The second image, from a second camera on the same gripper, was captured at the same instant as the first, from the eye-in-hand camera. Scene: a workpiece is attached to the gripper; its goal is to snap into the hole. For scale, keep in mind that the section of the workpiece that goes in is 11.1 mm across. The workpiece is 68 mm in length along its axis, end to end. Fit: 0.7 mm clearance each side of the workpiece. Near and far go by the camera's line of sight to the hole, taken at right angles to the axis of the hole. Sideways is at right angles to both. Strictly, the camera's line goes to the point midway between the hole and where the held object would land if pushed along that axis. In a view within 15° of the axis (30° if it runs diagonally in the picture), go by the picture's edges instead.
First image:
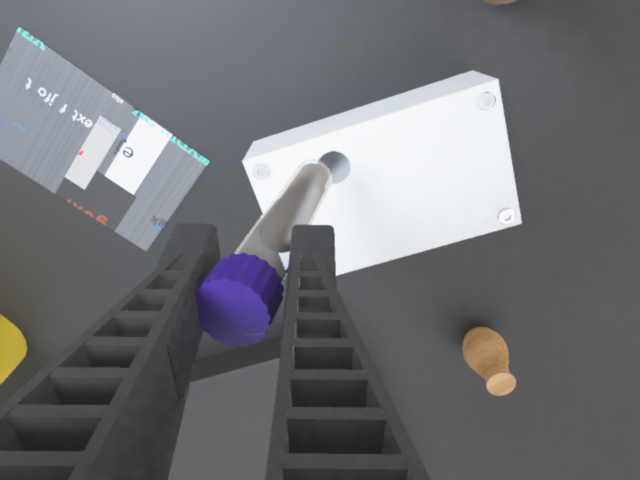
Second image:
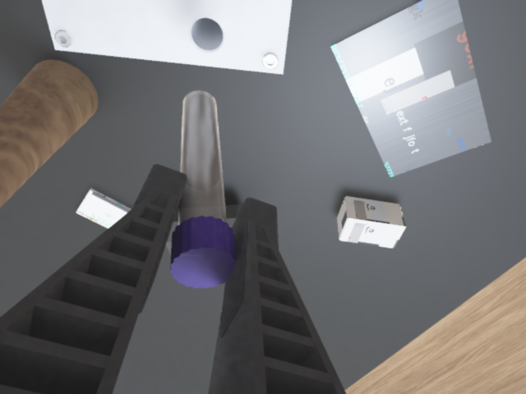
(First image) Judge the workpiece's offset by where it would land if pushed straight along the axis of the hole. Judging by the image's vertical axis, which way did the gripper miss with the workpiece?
Up
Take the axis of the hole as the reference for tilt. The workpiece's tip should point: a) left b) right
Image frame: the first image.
a
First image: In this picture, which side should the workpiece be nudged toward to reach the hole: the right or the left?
It should be nudged toward the right.
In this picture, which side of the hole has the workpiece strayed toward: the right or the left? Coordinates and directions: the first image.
It has strayed toward the left.
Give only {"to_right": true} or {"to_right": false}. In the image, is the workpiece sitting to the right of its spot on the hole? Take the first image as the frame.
{"to_right": false}
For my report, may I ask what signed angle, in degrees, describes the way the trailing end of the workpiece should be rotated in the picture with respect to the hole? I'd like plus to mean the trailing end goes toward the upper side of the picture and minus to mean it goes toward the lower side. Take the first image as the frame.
+3°
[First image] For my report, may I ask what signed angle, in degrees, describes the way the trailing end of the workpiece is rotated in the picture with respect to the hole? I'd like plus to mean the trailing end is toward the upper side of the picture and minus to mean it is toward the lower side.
-3°
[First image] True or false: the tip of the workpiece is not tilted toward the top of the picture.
False
